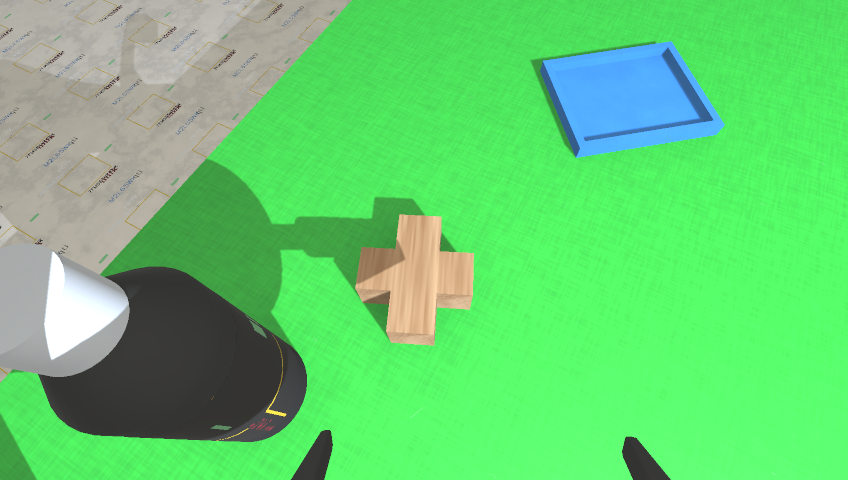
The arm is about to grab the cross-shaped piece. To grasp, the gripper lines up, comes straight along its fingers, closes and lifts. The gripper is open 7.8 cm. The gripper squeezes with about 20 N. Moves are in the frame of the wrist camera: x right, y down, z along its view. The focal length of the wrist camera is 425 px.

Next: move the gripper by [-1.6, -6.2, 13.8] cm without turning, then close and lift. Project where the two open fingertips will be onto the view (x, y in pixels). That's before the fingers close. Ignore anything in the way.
[356, 226] and [487, 226]

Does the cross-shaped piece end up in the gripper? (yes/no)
yes

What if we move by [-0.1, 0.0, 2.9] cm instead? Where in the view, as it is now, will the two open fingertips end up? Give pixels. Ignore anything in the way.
[347, 398] and [579, 402]

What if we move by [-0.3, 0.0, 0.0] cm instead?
[321, 438] and [612, 444]
